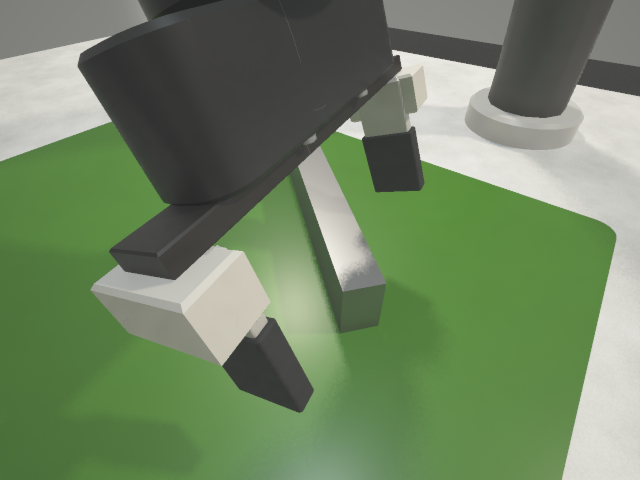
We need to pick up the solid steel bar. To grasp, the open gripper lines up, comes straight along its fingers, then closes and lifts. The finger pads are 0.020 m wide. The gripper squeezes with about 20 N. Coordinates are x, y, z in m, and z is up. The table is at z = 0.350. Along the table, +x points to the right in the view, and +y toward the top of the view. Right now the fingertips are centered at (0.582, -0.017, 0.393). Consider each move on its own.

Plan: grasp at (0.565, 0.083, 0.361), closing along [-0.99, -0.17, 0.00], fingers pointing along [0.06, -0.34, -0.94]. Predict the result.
It's held firmly, and lifts cleanly.

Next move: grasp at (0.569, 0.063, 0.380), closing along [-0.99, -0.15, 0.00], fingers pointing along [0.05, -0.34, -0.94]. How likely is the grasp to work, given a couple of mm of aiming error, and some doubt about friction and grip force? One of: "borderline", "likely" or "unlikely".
borderline

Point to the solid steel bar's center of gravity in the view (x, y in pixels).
(321, 205)

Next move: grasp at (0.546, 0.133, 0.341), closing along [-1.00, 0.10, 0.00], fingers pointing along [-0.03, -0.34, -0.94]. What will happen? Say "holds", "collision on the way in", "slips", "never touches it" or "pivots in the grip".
collision on the way in

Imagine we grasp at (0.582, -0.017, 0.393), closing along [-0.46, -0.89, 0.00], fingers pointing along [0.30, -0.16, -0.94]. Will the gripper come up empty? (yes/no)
yes

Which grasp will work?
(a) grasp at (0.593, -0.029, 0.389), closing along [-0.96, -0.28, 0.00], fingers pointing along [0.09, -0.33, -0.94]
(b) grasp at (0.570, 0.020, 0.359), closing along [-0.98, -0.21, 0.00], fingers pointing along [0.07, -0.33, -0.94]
(b)

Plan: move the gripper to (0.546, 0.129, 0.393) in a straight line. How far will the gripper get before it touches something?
All the way
